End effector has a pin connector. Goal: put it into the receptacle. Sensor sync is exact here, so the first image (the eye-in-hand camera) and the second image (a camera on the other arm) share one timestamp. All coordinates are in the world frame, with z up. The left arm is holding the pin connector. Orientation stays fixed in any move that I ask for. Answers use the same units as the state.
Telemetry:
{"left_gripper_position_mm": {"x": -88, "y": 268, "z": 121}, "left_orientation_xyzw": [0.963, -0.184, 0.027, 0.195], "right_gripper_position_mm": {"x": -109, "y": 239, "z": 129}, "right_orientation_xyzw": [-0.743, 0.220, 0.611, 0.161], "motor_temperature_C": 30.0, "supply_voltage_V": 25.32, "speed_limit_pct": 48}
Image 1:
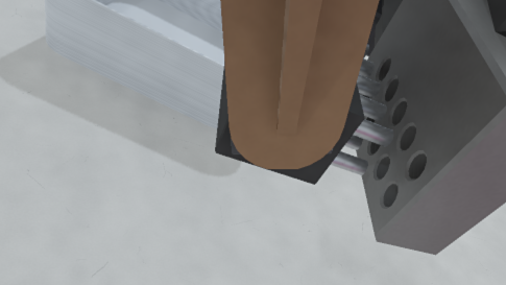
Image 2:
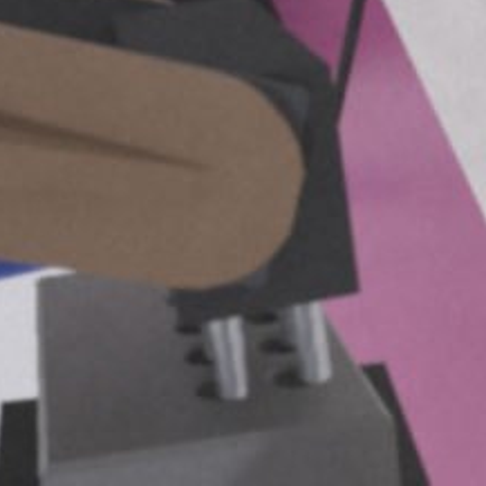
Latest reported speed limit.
48%
